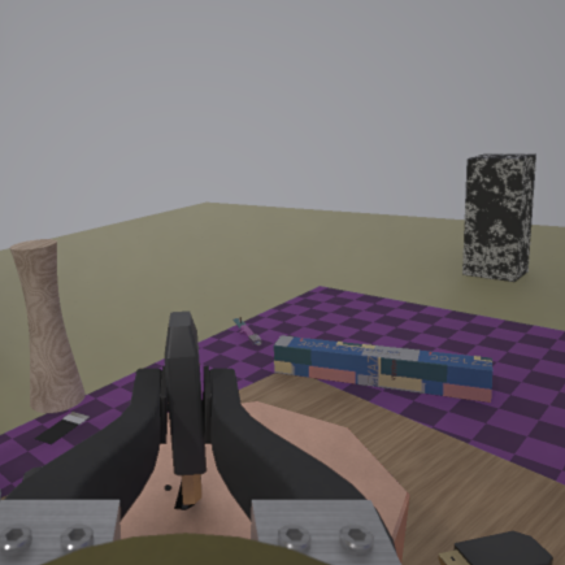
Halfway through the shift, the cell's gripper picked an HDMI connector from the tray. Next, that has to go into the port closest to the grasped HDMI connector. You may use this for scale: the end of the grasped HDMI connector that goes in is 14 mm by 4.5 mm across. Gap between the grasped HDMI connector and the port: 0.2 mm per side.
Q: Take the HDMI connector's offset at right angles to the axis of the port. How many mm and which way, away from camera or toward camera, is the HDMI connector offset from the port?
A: 1.8 mm toward the camera.

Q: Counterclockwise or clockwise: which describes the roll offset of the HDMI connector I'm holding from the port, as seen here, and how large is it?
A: Counterclockwise, 9.3°.

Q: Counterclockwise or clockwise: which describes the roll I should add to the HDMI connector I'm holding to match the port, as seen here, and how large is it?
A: Clockwise, 9.3°.

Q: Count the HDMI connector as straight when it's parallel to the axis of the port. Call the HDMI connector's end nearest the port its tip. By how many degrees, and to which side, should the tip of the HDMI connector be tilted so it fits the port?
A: 4.2° to the left

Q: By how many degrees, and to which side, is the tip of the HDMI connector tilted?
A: 4.2° to the right

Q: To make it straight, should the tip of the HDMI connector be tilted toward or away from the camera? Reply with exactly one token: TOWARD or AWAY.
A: AWAY

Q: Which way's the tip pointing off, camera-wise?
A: Toward the camera.

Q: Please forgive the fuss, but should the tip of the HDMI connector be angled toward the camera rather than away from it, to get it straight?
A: No

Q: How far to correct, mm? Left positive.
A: 1.2 mm
